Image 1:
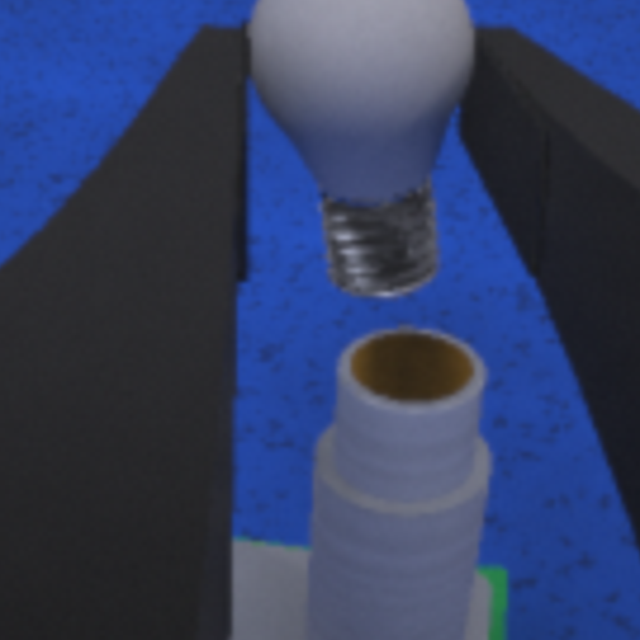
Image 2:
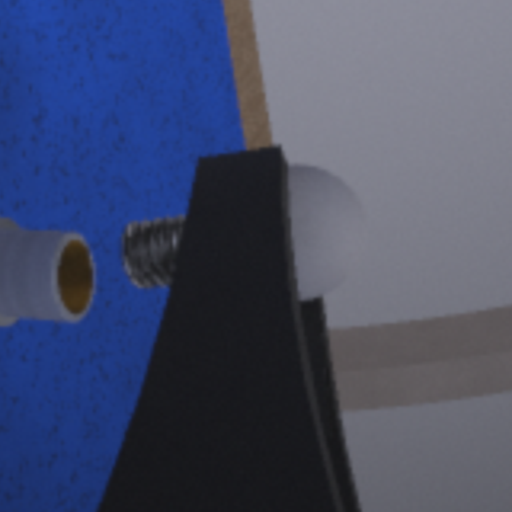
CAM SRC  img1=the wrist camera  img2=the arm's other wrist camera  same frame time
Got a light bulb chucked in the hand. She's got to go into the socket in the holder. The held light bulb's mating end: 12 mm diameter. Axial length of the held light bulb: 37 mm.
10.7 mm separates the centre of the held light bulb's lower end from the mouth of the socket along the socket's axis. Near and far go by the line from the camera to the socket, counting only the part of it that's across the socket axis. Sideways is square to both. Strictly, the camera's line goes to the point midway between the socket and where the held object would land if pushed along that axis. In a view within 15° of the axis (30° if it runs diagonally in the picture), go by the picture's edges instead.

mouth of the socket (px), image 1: (412, 366)
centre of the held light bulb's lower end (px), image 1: (384, 272)
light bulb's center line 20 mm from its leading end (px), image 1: (366, 101)
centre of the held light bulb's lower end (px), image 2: (136, 255)
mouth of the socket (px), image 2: (75, 277)
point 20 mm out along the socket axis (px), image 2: (196, 279)
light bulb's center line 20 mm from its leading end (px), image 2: (256, 239)
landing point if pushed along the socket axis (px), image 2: (73, 253)
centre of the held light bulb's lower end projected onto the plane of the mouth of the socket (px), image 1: (378, 354)
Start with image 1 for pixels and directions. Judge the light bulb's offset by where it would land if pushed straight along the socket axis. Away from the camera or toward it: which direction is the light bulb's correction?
Toward the camera.
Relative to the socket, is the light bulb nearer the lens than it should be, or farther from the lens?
Farther
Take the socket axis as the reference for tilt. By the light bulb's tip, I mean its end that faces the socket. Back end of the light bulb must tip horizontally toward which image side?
Right
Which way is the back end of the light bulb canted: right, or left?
It's canted left.
